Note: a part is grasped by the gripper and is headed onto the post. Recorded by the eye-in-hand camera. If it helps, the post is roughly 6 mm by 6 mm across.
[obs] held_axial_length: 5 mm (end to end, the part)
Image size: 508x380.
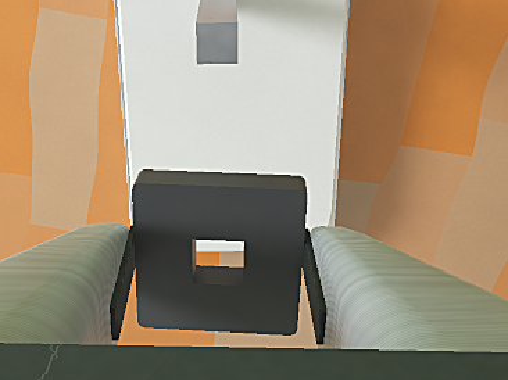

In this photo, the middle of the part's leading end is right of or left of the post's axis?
Right

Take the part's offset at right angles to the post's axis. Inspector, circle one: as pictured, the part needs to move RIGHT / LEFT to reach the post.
Left

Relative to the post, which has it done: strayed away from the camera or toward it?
away

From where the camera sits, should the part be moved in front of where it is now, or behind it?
in front

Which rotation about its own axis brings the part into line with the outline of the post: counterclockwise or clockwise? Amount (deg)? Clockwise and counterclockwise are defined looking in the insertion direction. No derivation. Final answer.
Counterclockwise, 2°

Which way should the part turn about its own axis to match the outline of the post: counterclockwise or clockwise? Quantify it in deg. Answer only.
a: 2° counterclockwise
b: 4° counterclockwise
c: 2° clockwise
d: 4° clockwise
a

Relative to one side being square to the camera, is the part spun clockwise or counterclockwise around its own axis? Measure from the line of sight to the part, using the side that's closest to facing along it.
Counterclockwise

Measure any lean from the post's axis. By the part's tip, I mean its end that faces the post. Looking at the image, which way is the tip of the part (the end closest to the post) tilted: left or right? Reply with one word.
right

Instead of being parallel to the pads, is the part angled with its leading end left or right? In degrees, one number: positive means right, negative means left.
3
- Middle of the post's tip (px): [217, 43]
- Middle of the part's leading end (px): [220, 245]
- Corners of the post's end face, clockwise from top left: [195, 22], [237, 22], [237, 63], [196, 64]
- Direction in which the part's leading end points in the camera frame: [0.07, -0.44, 0.90]
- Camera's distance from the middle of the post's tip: 10.4 cm
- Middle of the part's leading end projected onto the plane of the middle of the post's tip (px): [220, 211]
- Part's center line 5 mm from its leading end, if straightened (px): [220, 262]
